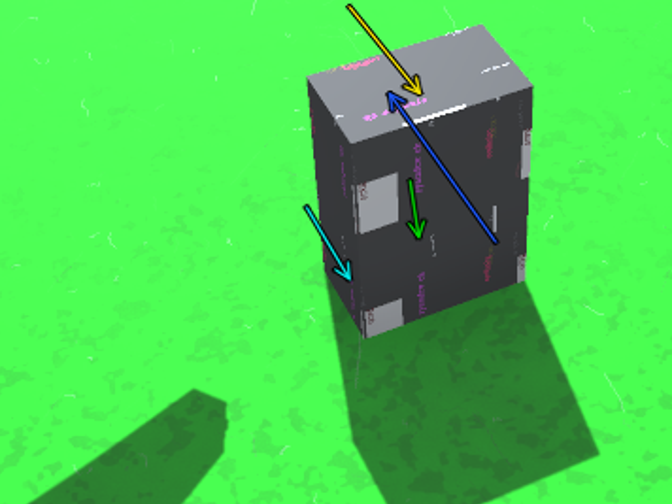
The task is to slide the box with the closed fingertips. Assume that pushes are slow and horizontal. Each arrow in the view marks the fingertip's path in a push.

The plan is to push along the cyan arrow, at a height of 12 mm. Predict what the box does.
It slides, and turns counterclockwise by about 30° (seen from above).
